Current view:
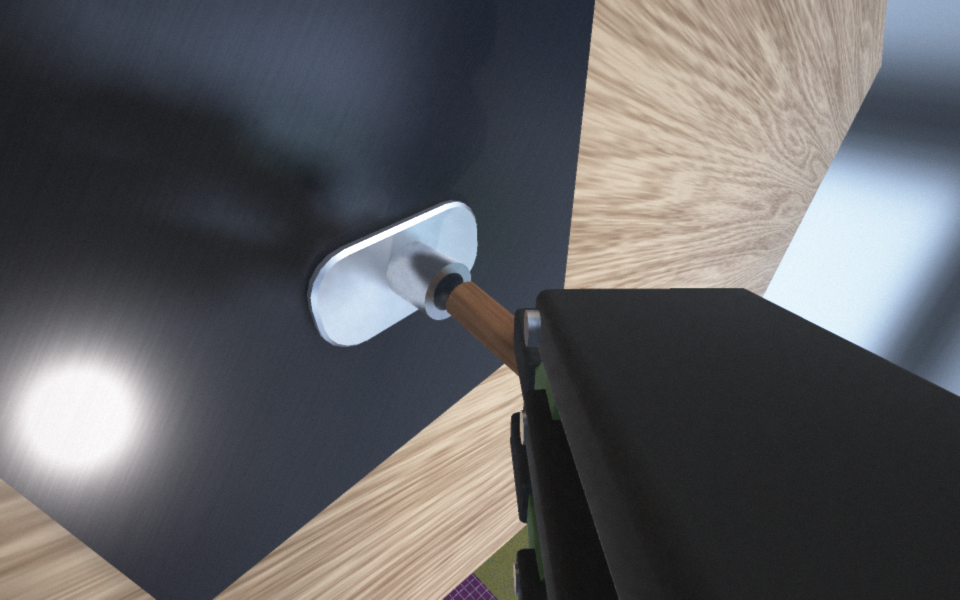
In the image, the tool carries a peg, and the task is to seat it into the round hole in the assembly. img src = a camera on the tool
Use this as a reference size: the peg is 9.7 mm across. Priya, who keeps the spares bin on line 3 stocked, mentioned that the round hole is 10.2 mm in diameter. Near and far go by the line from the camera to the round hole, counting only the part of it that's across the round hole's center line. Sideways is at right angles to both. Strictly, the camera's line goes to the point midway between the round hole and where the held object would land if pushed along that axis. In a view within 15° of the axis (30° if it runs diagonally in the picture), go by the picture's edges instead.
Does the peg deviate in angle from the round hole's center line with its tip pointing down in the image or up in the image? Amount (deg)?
9° up
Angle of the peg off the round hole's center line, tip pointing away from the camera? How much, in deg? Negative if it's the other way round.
-6
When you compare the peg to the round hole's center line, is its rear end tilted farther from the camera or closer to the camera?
farther
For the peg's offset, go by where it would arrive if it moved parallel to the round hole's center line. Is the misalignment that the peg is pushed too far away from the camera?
Yes
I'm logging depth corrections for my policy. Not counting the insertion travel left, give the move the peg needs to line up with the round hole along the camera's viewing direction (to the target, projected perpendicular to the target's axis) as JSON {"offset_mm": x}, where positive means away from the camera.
{"offset_mm": -1.9}
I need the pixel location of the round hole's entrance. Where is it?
(449, 291)
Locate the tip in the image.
(459, 296)
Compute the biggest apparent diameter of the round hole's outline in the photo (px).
41
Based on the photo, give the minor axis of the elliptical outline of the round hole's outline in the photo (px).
25
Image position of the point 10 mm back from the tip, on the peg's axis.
(486, 319)
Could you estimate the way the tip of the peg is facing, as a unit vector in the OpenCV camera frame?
[-0.68, -0.56, 0.48]
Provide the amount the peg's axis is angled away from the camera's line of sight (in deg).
59
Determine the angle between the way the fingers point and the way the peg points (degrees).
48
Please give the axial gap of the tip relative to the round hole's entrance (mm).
2.0
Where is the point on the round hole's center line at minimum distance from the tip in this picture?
(454, 294)
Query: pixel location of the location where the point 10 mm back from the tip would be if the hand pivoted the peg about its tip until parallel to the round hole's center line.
(488, 313)
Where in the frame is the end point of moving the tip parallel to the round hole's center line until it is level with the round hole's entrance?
(453, 293)
